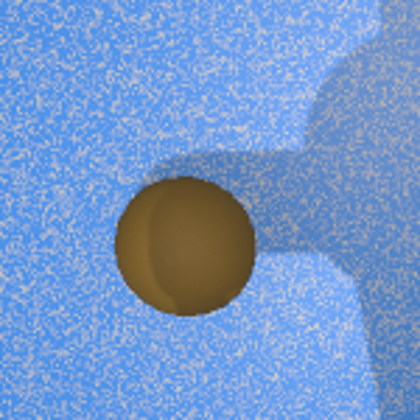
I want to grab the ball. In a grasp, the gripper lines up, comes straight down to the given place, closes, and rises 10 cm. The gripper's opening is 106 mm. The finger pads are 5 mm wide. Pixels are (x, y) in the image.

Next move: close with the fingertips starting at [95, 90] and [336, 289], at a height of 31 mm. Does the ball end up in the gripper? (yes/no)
no
